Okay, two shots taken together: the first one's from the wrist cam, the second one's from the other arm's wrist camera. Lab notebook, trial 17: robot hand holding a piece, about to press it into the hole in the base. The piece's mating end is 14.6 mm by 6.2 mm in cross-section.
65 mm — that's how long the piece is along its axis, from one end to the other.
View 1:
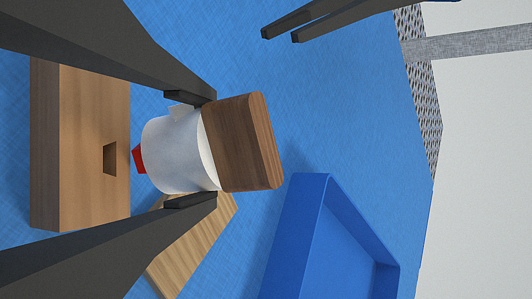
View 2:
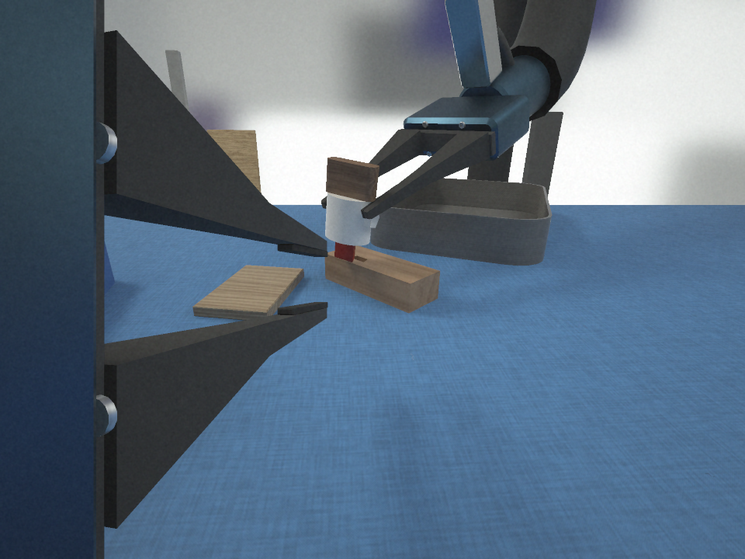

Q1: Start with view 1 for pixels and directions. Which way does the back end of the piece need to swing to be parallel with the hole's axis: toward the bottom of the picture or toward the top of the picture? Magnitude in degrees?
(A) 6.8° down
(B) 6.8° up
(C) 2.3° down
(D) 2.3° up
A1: A
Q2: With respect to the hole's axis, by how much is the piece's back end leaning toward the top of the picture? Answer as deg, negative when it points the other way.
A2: 6.8
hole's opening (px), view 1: (109, 159)
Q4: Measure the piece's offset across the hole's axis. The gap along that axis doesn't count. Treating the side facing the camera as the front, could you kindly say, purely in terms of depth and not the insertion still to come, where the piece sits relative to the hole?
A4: Behind it
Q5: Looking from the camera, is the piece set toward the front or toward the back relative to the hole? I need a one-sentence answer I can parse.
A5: It is set toward the back.
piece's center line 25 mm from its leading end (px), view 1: (182, 153)
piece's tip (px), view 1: (139, 160)
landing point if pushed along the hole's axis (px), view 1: (134, 160)
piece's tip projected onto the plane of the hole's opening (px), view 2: (345, 262)
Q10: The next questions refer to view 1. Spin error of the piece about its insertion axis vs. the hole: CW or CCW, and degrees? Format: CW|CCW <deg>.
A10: CCW 15.9
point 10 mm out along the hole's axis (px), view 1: (125, 159)
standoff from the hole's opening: 3.0 mm
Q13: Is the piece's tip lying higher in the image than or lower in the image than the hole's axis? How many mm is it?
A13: 0.1 mm lower
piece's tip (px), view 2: (345, 258)
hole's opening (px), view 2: (359, 258)
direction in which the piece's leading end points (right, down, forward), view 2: [-0.10, 0.89, 0.45]
